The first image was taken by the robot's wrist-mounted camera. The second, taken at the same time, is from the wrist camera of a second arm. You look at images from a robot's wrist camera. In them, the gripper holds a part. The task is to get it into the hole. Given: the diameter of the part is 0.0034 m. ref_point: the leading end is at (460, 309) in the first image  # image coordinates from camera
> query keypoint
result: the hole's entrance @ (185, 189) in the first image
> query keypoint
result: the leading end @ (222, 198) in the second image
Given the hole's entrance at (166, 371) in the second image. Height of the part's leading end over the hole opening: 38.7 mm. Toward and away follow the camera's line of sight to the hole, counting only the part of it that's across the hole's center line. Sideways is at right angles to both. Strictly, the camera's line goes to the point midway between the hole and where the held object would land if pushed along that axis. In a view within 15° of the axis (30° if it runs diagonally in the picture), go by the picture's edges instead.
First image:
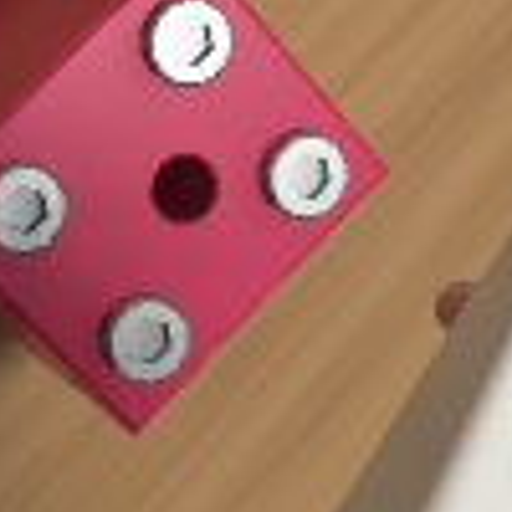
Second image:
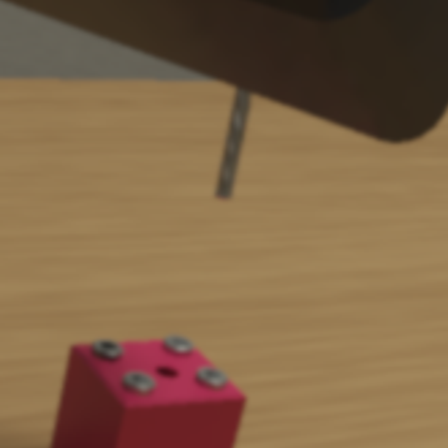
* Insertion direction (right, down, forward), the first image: [-0.54, -0.12, 0.84]
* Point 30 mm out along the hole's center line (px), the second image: (198, 235)
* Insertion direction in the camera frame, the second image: [-0.15, 0.90, 0.42]
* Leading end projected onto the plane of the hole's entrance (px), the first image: (222, 196)

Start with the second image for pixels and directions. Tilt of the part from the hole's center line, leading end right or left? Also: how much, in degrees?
Right, 2.0°

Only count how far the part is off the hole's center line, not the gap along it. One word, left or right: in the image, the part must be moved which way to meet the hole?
left
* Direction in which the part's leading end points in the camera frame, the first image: [-0.48, 0.06, 0.87]

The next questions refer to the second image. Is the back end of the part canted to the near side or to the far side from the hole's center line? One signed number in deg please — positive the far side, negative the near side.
10.8

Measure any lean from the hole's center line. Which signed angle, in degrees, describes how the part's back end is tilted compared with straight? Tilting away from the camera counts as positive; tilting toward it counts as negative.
+10.8°
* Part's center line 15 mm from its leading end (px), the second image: (238, 120)
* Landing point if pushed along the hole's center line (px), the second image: (179, 376)

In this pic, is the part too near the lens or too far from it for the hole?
Too near

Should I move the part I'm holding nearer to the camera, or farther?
I should move it farther.
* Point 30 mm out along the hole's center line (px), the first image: (354, 272)

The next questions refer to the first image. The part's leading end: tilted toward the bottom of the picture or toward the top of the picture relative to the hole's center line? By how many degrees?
Hard to tell from this view: probably between 8.0° up and 34.0° down. A closer look or another angle would help.
